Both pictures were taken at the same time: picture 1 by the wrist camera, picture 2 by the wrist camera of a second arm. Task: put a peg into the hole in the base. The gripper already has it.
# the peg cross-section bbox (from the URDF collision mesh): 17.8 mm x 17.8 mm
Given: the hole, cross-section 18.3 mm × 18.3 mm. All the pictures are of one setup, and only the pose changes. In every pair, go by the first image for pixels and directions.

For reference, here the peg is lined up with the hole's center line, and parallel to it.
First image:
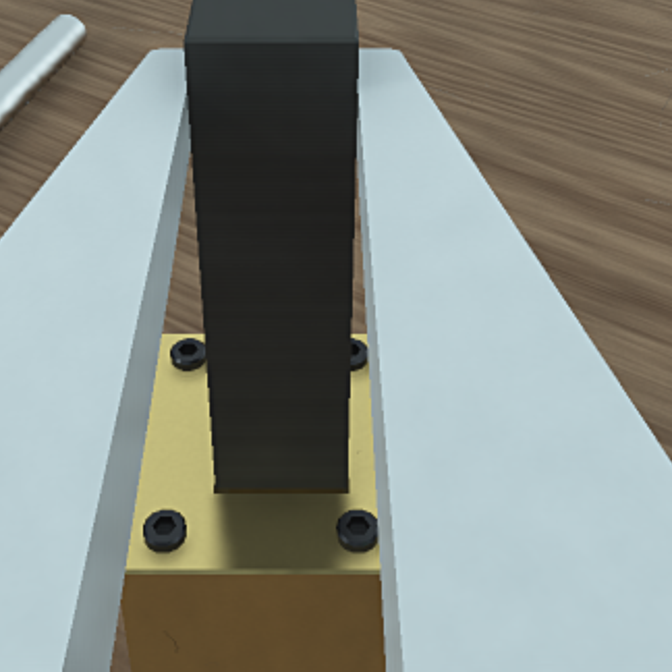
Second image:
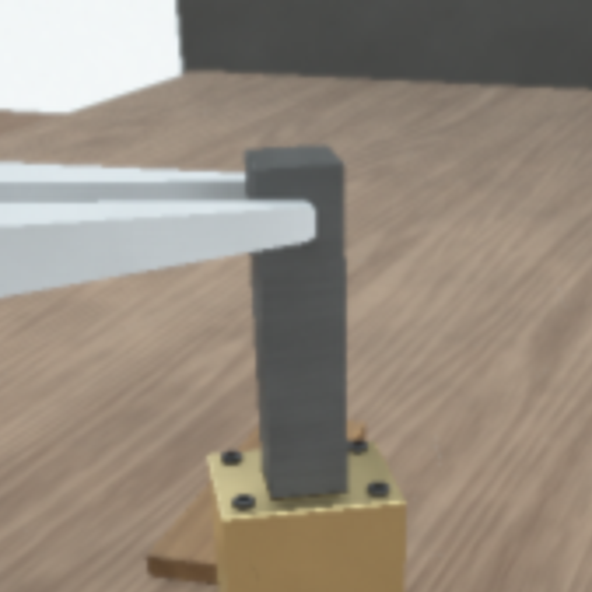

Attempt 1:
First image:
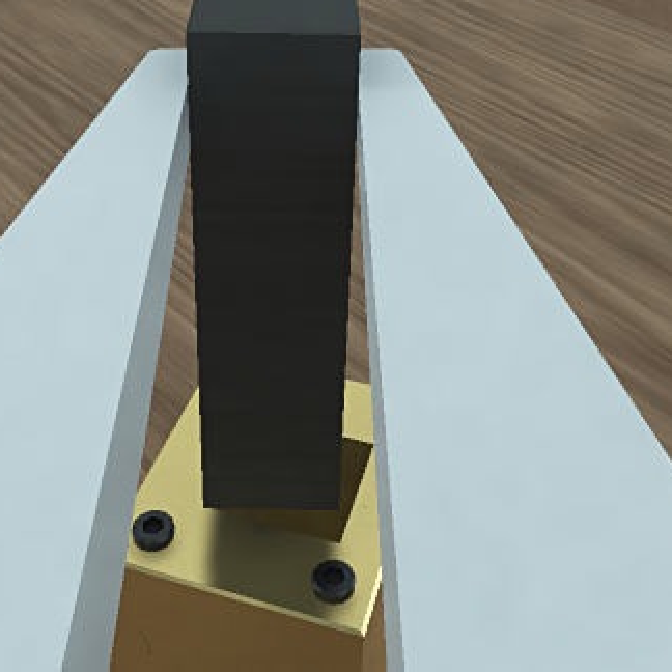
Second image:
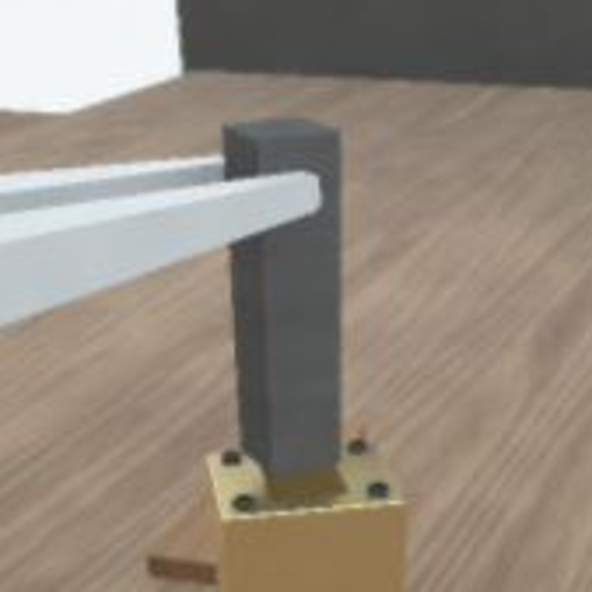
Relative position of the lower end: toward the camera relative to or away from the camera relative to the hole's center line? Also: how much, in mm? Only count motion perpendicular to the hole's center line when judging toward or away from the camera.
1.7 mm toward
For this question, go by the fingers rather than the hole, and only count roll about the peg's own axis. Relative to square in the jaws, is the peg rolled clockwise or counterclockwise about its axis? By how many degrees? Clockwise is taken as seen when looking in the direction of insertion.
0°
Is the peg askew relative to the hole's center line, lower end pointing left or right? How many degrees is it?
0°
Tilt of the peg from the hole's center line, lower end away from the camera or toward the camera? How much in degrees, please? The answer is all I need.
0°
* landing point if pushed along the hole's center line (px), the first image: [273, 484]
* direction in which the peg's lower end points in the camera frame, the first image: [-0.02, 0.89, 0.46]
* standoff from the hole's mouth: 4.8 mm

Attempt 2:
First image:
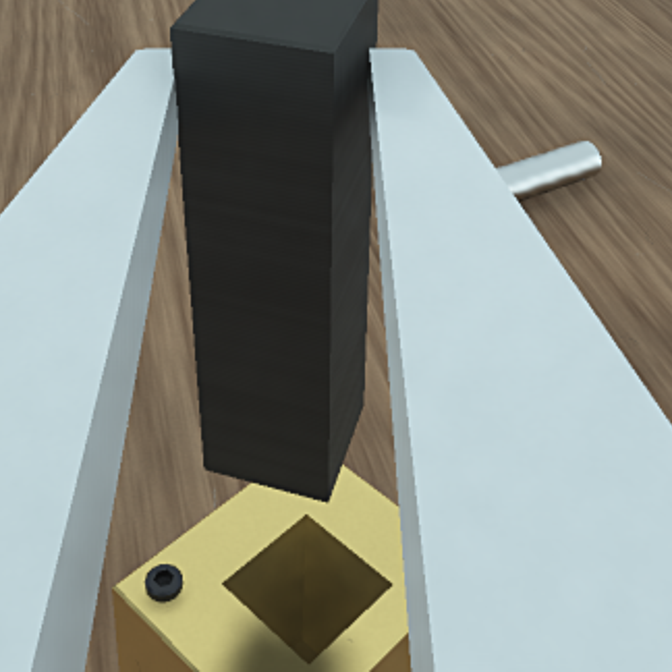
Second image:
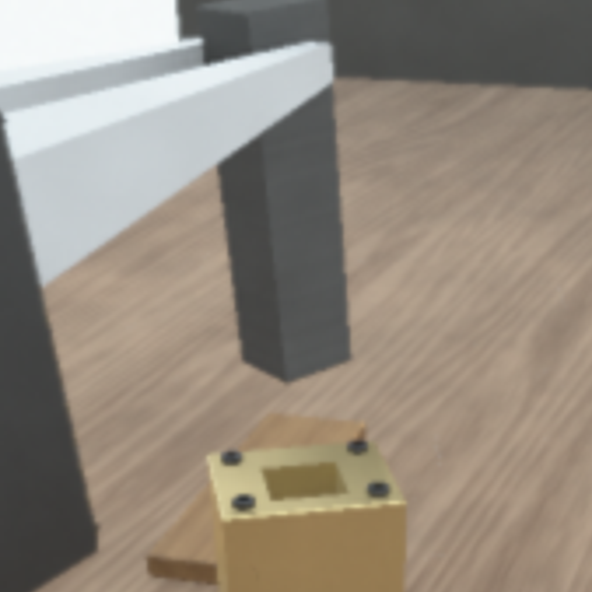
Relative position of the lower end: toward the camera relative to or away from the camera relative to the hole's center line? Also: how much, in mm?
3.4 mm away
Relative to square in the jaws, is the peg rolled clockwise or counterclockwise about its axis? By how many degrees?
18° clockwise
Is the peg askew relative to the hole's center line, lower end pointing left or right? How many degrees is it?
2° right
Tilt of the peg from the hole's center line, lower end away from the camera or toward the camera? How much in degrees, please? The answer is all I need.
4° away
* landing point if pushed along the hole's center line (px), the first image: [283, 564]
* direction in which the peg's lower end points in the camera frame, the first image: [0.00, 0.85, 0.52]
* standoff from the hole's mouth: 26.2 mm

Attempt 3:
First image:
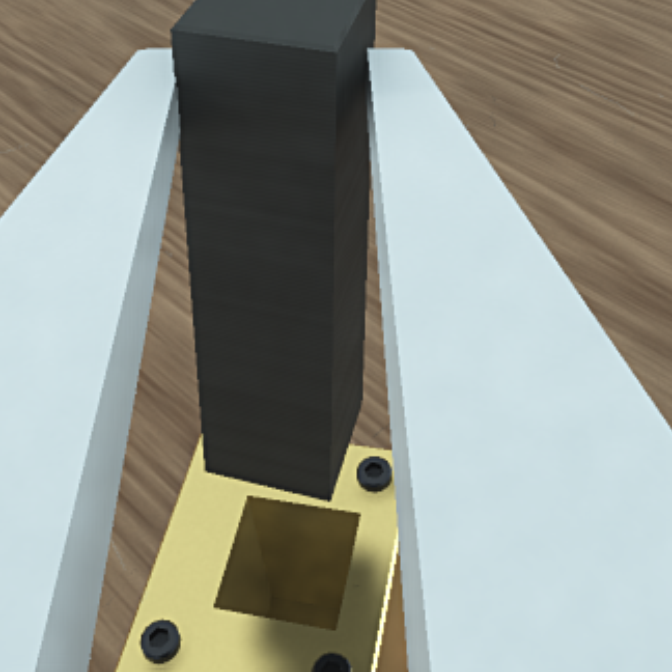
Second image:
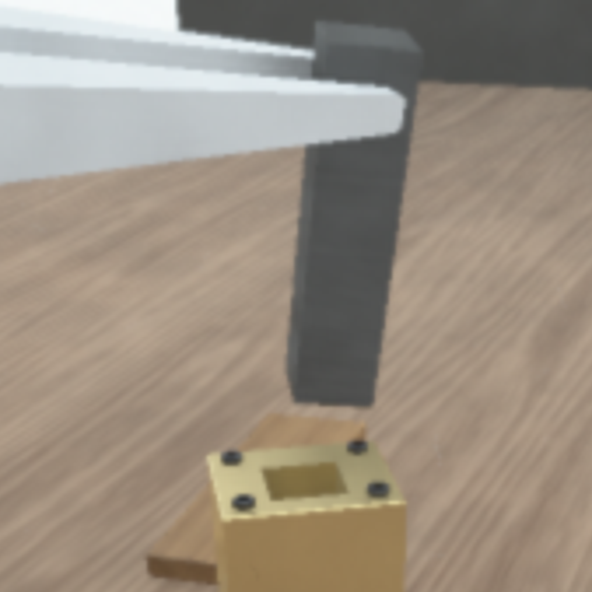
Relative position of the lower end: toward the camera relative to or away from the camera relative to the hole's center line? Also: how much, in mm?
5.3 mm away
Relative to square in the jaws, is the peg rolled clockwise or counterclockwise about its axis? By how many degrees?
16° clockwise
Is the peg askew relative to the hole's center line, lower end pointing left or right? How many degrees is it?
7° left
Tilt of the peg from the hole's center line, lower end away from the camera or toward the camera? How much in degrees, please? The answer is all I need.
4° toward
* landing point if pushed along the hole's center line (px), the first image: [302, 522]
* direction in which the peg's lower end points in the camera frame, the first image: [0.00, 0.85, 0.52]
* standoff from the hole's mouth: 21.5 mm

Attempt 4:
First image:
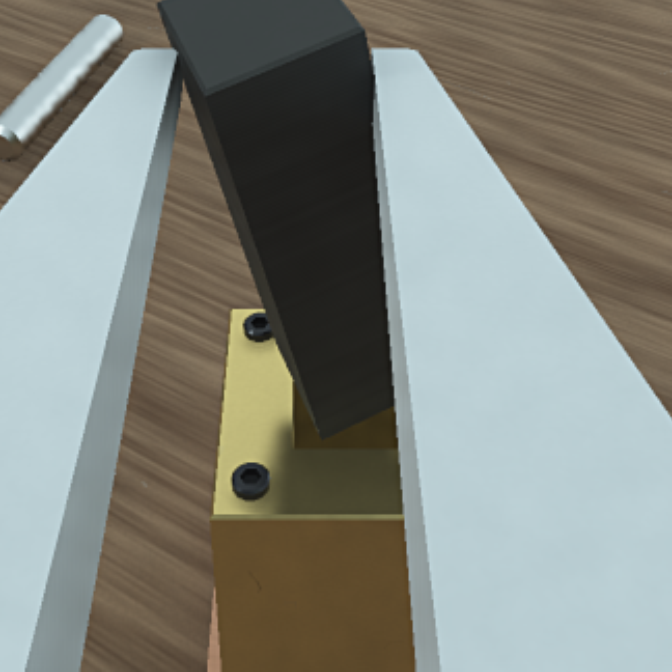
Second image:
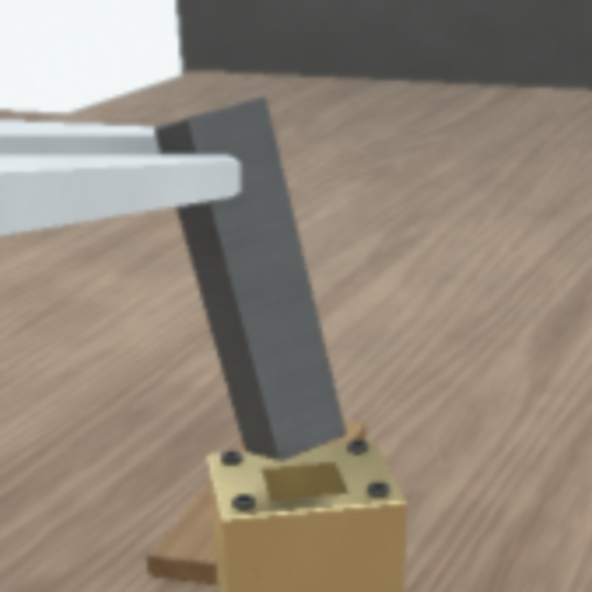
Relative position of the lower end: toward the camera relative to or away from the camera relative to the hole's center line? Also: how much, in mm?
1.6 mm toward
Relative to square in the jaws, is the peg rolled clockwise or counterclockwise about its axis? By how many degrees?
23° counterclockwise
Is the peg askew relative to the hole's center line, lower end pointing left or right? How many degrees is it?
10° right
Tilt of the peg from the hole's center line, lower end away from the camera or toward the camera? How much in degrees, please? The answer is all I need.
12° away
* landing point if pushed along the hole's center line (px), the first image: [352, 410]
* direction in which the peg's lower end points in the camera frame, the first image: [0.18, 0.72, 0.67]
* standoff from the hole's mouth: 9.0 mm

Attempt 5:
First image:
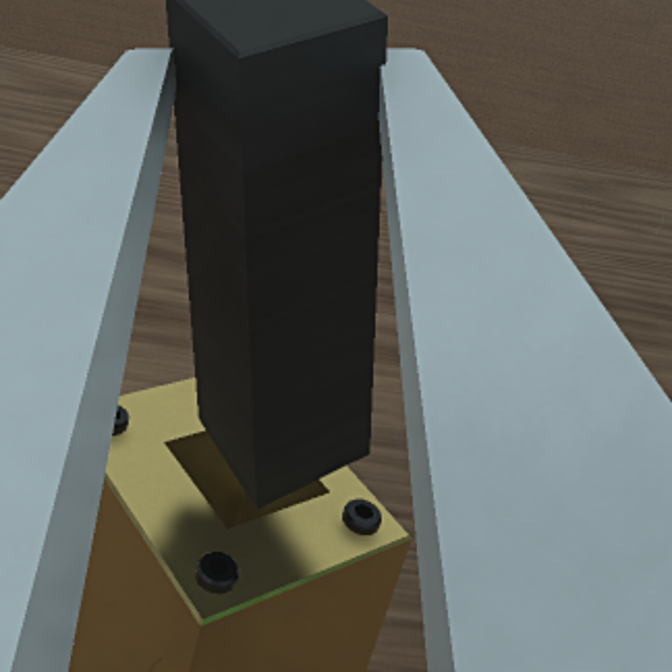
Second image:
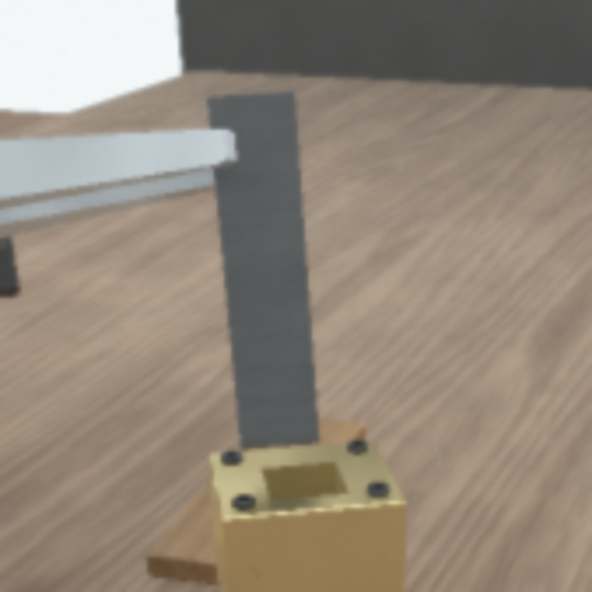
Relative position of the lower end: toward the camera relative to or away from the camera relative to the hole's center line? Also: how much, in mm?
4.0 mm toward
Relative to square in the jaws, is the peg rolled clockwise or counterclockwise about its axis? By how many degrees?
31° counterclockwise
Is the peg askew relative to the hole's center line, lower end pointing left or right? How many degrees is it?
12° right
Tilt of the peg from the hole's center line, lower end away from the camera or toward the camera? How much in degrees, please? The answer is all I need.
12° away
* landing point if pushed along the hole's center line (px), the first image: [267, 492]
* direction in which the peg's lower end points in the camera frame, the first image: [0.00, 0.85, 0.52]
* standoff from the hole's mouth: 10.0 mm
